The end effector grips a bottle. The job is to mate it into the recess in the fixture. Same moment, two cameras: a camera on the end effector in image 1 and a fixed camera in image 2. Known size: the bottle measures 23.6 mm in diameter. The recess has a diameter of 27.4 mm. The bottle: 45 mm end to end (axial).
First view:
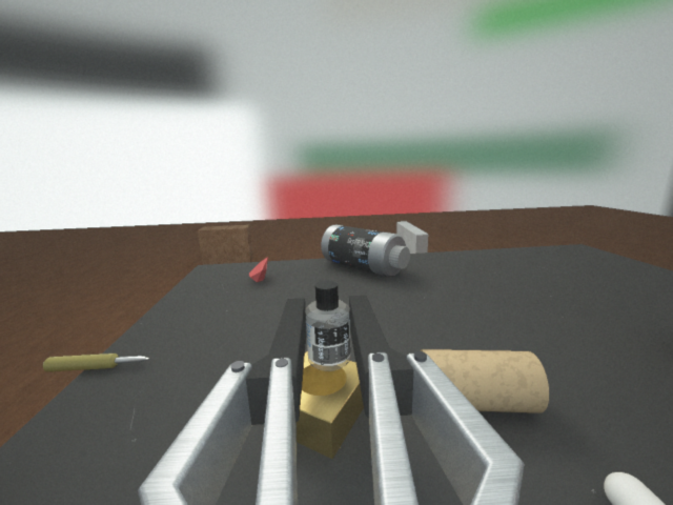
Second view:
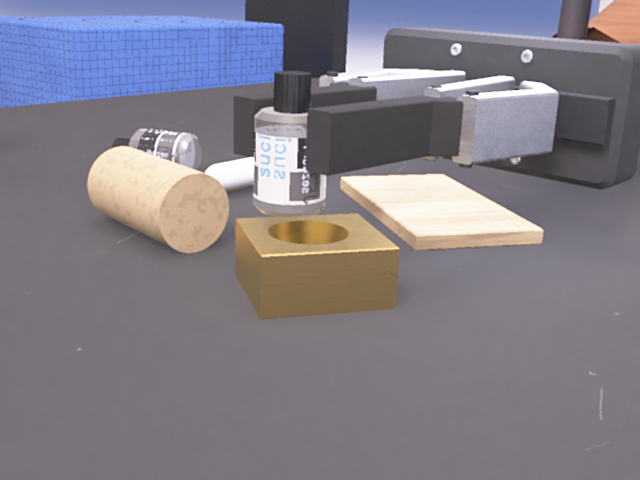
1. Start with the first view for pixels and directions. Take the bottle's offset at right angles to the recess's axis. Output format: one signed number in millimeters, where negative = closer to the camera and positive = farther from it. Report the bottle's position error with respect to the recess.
4.7

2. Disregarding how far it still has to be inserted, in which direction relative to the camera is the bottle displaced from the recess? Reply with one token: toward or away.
away

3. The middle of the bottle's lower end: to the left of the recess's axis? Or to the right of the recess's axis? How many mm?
right, 4.8 mm

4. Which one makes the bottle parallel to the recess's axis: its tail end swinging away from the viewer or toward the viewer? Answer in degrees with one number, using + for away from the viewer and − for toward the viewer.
0

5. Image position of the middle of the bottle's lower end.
(329, 360)

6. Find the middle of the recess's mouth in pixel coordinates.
(321, 377)

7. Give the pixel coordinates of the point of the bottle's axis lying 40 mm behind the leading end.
(326, 293)

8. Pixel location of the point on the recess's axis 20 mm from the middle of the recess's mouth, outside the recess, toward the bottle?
(320, 345)

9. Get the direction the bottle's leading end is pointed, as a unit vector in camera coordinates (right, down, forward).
[0.03, 0.96, 0.27]

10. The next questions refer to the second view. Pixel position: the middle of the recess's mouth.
(308, 231)

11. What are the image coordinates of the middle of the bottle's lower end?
(288, 209)

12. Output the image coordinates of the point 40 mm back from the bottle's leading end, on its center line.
(292, 87)

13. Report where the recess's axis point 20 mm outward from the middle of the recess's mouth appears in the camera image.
(310, 173)

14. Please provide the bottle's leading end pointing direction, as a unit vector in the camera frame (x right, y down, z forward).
[-0.04, 0.95, 0.30]

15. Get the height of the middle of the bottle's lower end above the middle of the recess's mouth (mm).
7.5 mm

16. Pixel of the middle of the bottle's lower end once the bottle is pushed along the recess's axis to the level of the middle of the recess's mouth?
(288, 231)

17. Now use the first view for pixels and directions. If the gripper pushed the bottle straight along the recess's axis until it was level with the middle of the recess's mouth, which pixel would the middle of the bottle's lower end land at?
(330, 371)

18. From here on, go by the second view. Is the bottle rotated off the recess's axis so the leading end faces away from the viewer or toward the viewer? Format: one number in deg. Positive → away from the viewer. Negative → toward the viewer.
0
